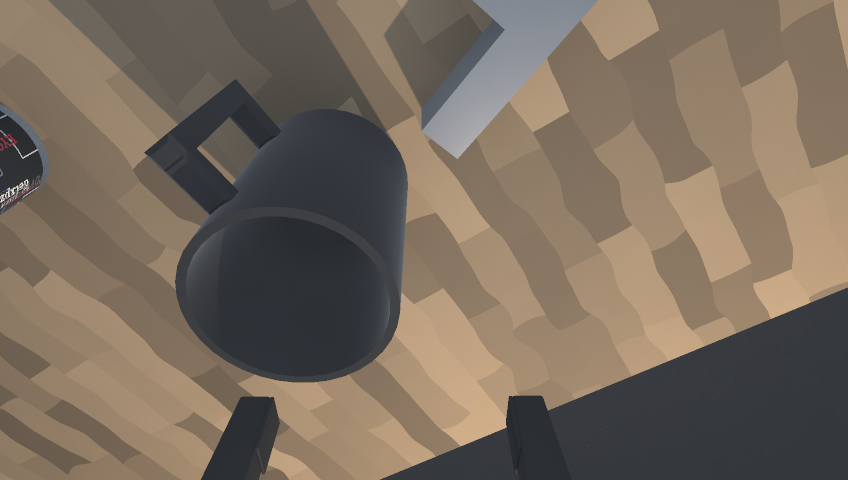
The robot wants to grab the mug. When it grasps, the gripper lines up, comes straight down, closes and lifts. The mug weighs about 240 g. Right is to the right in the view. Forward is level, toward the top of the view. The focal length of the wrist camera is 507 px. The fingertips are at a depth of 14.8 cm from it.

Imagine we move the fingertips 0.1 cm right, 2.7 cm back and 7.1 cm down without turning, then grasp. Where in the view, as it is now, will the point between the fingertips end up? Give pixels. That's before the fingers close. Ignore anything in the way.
(404, 319)

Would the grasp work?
No.
